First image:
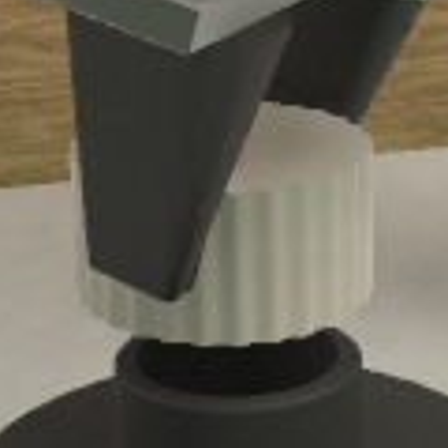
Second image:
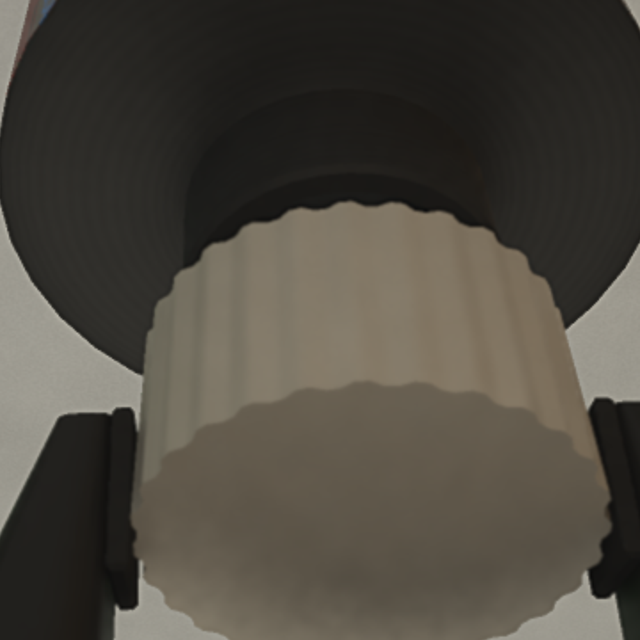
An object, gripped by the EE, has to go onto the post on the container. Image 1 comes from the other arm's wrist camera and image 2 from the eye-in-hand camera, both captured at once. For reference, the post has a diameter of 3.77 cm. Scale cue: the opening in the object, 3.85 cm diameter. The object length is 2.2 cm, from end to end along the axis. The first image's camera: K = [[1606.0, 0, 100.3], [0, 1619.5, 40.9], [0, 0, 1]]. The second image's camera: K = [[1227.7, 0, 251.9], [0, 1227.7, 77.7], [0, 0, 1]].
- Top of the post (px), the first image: (236, 353)
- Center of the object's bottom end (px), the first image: (223, 283)
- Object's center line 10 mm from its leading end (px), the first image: (221, 219)
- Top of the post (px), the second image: (344, 295)
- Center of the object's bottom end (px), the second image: (353, 356)
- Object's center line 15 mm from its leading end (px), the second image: (363, 475)
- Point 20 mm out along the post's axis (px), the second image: (361, 434)
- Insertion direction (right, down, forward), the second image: [-0.02, -0.56, 0.83]
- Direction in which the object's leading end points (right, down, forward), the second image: [0.00, -0.59, 0.81]
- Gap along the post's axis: 11.0 mm
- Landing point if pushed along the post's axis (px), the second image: (344, 285)
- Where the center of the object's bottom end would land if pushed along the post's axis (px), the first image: (226, 352)
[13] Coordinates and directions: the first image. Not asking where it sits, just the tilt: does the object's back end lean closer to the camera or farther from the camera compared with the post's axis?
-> Closer
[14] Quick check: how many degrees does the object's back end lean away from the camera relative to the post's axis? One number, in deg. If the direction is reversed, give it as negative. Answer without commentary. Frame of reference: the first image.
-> -2
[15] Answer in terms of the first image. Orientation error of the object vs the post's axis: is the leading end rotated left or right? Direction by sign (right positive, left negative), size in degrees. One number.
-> -1
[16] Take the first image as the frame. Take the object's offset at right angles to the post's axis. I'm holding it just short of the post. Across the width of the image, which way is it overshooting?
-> To the left.
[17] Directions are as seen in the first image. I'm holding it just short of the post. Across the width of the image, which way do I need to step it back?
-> To the right.
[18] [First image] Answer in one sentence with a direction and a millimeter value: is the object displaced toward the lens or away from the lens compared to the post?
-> It is displaced 0.7 mm away from the lens.
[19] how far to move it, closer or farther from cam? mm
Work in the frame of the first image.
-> closer, 0.7 mm
